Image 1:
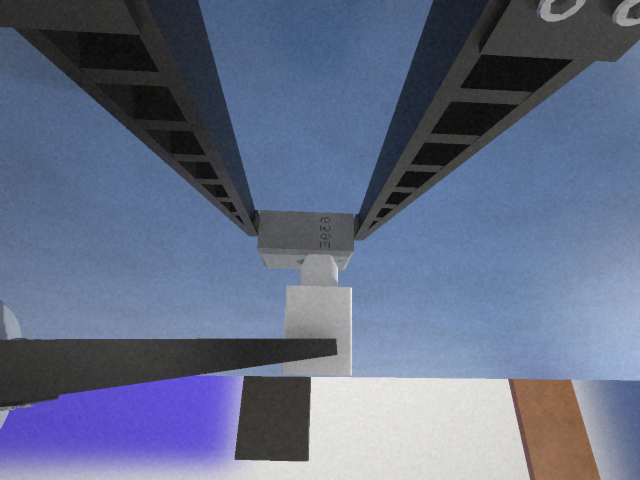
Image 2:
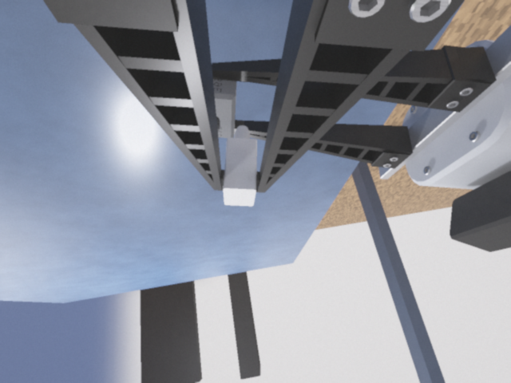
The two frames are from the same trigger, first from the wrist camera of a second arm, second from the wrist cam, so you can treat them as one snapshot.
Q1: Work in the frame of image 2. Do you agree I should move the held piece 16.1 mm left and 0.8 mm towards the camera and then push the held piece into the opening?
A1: Yes. It's already straight, so go ahead.
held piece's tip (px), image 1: (319, 256)
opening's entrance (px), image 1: (313, 262)
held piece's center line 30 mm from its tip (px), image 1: (317, 349)
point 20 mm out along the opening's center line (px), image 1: (312, 316)
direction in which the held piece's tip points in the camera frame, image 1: [0.02, -0.95, 0.31]
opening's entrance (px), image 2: (211, 123)
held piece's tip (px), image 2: (242, 130)
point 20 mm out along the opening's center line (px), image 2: (207, 157)
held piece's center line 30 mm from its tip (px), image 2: (239, 183)
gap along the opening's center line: 1.9 mm
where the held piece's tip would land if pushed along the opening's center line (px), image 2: (242, 127)
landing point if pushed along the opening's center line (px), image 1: (319, 251)

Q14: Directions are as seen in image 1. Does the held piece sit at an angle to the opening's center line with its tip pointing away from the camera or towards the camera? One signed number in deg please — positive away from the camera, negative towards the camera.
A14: 0

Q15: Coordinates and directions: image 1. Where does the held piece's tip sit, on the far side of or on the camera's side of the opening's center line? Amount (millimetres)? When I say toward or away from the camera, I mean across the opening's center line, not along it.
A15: camera's side, 16.0 mm

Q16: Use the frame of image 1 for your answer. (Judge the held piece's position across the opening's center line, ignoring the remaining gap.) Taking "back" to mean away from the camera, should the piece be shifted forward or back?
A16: back
